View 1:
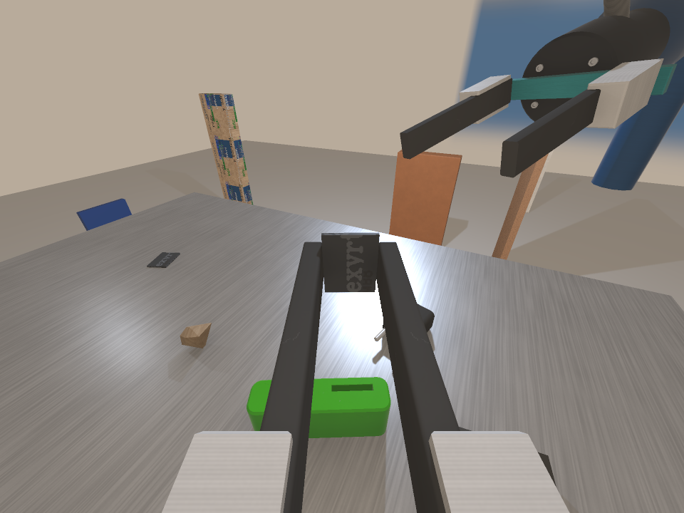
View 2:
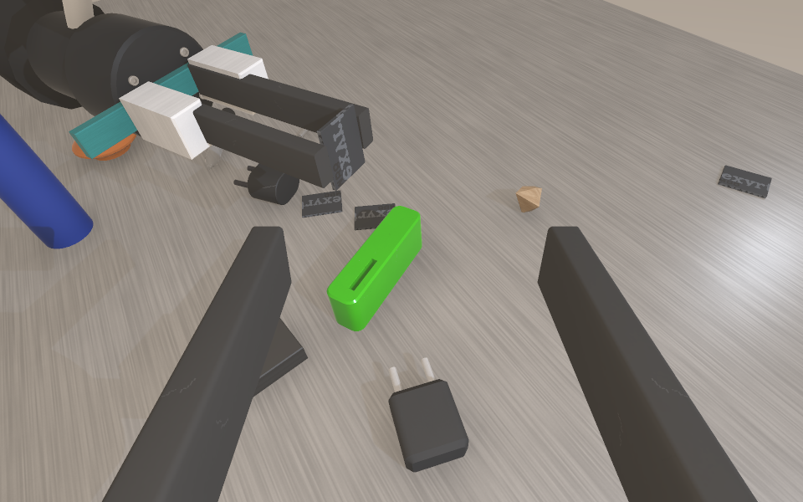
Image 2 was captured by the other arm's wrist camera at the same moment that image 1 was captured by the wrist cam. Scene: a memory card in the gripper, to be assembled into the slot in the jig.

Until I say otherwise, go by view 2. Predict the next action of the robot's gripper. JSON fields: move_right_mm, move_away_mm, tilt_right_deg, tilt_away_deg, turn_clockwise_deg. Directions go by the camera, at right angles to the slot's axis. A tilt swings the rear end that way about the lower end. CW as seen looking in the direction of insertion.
{"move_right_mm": -3.7, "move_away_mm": 0.0, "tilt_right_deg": 1, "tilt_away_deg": -2, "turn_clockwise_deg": -2}
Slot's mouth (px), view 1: (352, 387)
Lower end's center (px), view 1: (349, 291)
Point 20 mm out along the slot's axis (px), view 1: (352, 367)
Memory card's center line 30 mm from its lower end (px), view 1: (350, 237)
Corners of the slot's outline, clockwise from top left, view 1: (331, 385), (372, 384), (373, 390), (331, 391)
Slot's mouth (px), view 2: (363, 274)
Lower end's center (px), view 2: (349, 176)
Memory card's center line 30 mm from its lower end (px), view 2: (336, 121)
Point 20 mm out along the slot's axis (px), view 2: (358, 252)
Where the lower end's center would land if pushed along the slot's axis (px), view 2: (369, 272)
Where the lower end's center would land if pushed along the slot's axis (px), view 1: (348, 383)

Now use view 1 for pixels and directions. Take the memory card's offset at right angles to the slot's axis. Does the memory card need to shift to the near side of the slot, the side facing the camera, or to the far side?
near

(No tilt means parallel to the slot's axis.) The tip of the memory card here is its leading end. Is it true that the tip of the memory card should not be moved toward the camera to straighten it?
No

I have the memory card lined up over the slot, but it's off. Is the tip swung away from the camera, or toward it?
Away from the camera.
